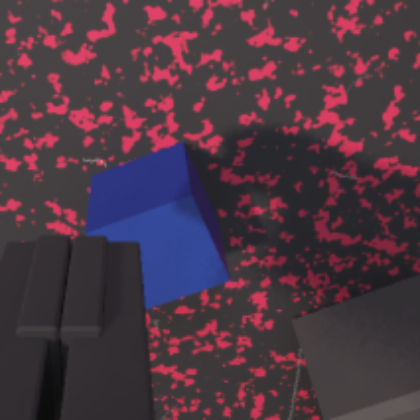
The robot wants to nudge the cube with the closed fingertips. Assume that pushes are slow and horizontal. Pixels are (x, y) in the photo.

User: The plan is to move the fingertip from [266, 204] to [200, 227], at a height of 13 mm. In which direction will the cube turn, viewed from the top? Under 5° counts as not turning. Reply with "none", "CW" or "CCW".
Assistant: CW
